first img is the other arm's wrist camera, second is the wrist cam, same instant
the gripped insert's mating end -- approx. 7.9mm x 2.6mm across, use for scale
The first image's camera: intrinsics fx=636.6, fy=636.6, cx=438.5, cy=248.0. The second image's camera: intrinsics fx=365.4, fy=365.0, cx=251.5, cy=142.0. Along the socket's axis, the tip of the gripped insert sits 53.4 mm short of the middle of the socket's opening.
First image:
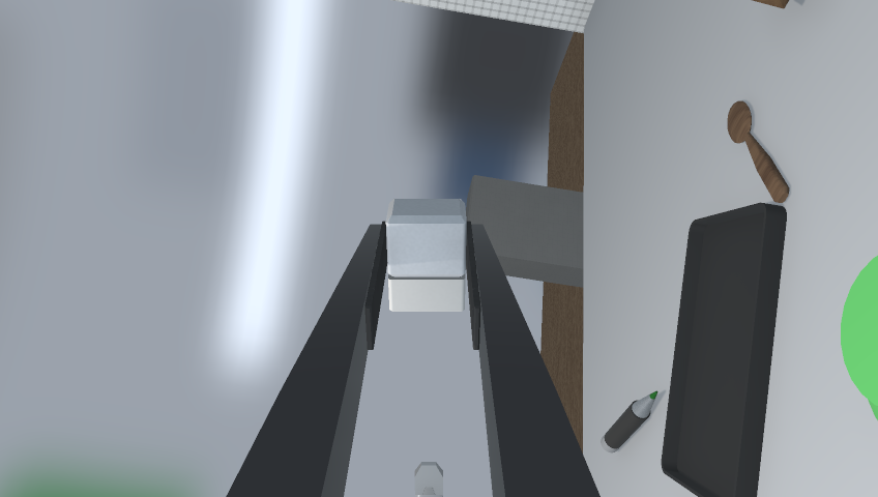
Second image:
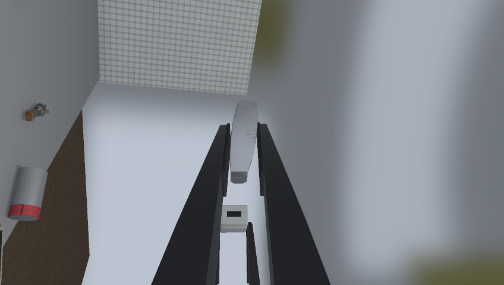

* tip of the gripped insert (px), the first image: x=428, y=463
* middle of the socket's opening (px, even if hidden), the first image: x=427, y=298
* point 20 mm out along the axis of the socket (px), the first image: x=428, y=366
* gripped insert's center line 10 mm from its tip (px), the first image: x=429, y=489
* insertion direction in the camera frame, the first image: [0.00, -0.89, -0.45]
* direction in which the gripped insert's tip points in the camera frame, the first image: [0.00, -0.89, -0.45]
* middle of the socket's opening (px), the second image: x=234, y=213
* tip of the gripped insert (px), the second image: x=238, y=182
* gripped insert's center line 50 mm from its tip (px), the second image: x=244, y=133
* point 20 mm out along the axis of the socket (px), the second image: x=235, y=203
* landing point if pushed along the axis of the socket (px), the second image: x=234, y=213
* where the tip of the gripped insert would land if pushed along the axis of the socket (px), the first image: x=427, y=298

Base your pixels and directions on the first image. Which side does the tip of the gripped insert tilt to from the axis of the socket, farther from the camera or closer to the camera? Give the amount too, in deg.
0°

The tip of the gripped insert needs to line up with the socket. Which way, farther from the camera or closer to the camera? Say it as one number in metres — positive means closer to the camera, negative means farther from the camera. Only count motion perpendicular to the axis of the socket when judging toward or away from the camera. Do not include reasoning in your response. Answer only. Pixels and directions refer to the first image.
0.000

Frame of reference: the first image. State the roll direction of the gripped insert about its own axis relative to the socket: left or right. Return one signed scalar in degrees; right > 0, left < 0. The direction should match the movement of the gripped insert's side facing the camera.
0

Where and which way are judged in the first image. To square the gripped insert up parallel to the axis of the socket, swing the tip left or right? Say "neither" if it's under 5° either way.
neither
